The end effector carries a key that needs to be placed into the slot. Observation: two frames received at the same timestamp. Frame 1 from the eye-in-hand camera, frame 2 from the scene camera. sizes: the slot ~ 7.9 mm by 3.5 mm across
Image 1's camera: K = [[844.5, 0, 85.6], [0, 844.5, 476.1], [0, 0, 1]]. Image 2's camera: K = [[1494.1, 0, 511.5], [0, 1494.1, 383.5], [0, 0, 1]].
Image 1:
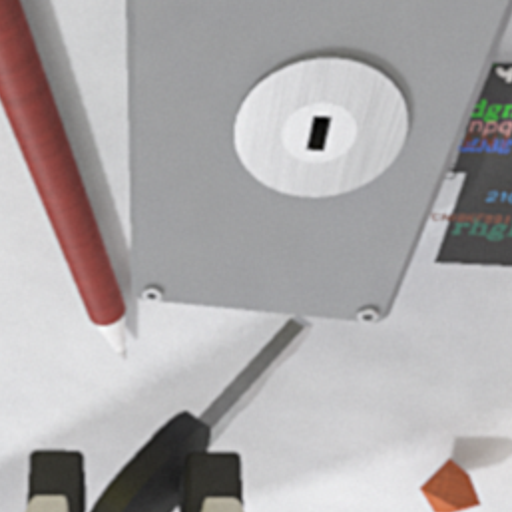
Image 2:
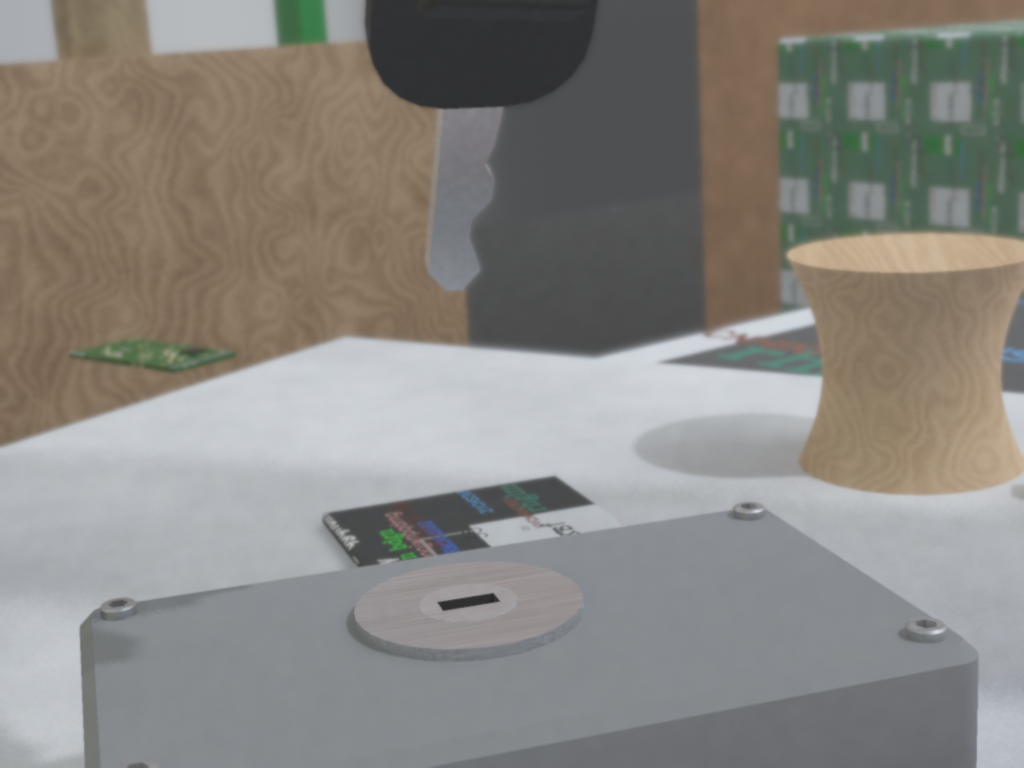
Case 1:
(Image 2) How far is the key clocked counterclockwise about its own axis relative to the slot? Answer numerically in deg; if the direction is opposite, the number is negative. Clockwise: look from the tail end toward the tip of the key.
-2
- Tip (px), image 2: [452, 283]
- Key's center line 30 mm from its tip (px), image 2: [474, 78]
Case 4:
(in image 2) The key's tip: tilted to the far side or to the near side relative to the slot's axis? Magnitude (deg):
Far side, 31 deg
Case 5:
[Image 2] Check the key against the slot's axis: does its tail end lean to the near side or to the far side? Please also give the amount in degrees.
Near side, 31 deg
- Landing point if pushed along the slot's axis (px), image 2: [473, 601]
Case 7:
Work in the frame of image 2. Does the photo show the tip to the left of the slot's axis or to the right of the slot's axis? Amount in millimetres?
Right, 1 mm
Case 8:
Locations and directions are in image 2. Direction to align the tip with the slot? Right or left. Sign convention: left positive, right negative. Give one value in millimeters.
+1
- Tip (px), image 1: [304, 323]
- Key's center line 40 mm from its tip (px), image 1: [145, 497]
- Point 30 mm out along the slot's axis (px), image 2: [453, 382]
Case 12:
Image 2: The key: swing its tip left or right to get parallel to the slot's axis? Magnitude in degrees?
Right, 7 deg
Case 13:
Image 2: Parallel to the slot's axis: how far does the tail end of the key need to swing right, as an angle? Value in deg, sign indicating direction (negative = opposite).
-7
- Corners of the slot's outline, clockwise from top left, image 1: [312, 114], [332, 116], [324, 151], [305, 150]
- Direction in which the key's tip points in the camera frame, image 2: [-0.11, 0.72, 0.69]
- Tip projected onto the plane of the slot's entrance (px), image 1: [317, 136]
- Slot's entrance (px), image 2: [468, 602]
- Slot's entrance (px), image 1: [318, 133]
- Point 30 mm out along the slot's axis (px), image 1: [309, 259]
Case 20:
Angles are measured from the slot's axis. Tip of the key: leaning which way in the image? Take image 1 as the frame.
Right
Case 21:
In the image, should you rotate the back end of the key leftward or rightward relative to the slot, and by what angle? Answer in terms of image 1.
Rightward, 31°
